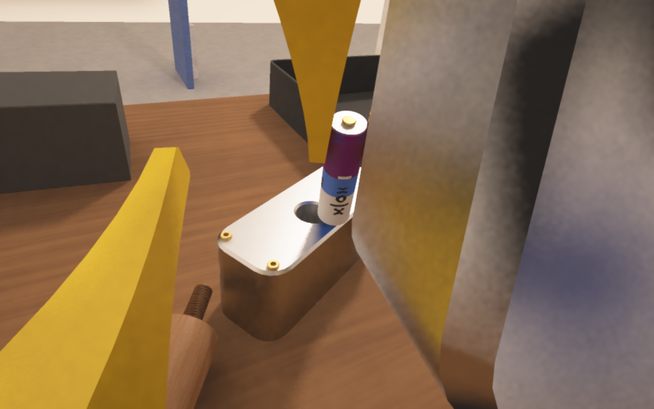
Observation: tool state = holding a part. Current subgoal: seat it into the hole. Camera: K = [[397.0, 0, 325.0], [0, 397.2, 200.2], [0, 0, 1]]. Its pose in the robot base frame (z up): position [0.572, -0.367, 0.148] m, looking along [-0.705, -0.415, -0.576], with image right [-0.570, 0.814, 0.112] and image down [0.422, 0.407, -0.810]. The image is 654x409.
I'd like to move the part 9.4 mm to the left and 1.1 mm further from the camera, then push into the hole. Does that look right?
No. Swing the part's top 13.4° further from the camera, pivoting on its bottom. Then make that move, and push it straight in.

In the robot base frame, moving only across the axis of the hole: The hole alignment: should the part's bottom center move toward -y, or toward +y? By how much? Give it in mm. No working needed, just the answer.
-y, 8.6 mm

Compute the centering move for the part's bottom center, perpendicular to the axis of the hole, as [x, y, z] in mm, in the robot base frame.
[3.8, -8.6, 0.0]

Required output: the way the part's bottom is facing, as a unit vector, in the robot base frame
[-0.20, -0.12, -0.97]

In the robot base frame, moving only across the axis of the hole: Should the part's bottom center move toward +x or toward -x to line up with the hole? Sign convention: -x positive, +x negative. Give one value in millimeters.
-3.8
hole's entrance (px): (312, 211)
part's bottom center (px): (333, 213)
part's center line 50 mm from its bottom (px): (348, 122)
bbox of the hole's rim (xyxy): [296, 202, 328, 222]
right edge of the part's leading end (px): (349, 215)
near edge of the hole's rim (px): (310, 221)
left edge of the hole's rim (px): (296, 209)
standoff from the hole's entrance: 1.6 mm
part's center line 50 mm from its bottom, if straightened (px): (350, 106)
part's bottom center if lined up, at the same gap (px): (312, 208)
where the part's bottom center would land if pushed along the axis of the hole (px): (333, 216)
